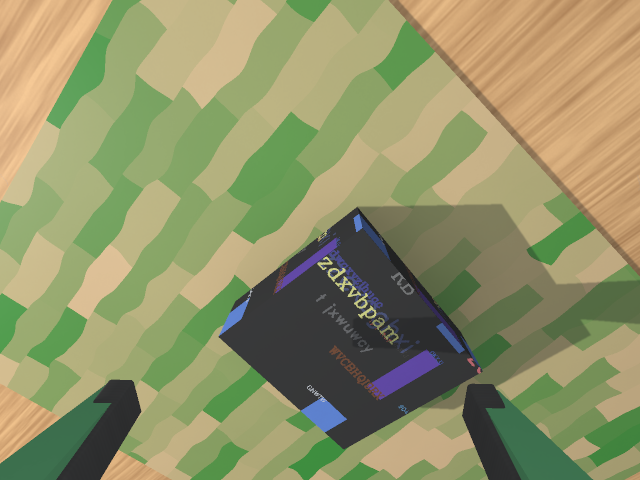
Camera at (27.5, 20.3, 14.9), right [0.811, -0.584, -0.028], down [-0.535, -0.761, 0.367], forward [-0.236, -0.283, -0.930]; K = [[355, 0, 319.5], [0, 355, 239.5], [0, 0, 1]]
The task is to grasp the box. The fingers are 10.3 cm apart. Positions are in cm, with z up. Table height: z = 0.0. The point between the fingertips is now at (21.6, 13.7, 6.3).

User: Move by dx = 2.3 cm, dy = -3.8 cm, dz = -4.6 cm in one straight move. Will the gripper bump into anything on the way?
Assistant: Yes

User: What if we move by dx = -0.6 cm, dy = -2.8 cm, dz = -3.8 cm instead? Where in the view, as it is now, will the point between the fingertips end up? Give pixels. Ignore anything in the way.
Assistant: (332, 376)

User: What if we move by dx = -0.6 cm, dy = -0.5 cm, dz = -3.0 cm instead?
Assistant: (301, 354)

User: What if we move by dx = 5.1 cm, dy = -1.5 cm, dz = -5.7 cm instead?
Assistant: (422, 269)

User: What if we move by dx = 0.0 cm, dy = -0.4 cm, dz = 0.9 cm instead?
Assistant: (305, 430)

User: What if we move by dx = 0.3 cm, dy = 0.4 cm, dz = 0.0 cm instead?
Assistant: (298, 385)

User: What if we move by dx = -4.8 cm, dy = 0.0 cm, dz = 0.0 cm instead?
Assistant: (188, 457)
